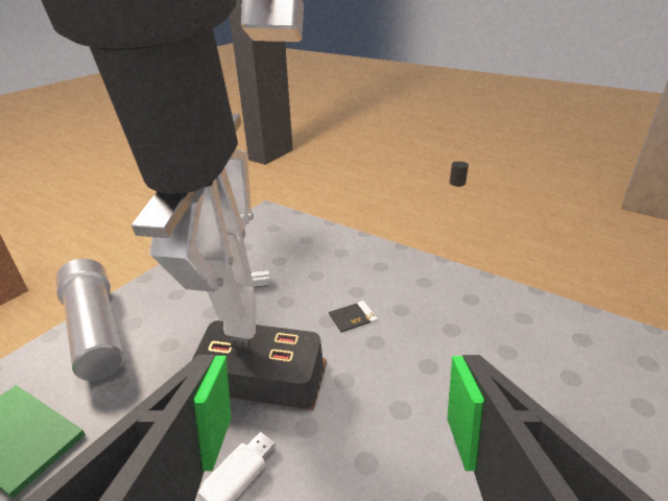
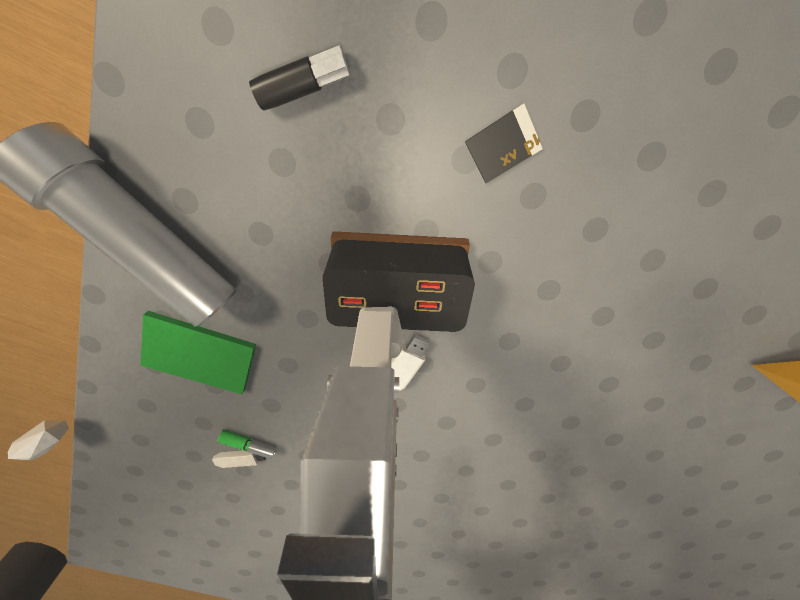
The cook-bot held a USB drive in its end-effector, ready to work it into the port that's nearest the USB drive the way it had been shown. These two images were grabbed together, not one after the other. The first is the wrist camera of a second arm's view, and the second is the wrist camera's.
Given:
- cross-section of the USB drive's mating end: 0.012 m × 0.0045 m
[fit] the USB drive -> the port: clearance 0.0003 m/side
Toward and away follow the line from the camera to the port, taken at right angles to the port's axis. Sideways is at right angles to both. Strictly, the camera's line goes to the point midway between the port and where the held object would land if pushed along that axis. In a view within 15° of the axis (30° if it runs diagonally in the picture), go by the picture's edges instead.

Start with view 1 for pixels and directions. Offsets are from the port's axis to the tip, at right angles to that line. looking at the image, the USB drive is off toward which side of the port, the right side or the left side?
the right side

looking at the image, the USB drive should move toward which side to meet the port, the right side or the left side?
the left side

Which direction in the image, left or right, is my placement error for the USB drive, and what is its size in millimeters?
Right, 11 mm

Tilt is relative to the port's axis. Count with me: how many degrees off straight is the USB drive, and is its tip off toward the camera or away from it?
8 degrees, toward the camera.

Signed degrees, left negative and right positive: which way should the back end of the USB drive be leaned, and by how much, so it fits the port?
-13°

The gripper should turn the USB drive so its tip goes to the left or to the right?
So the tip goes to the right.

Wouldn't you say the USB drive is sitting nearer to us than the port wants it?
Yes
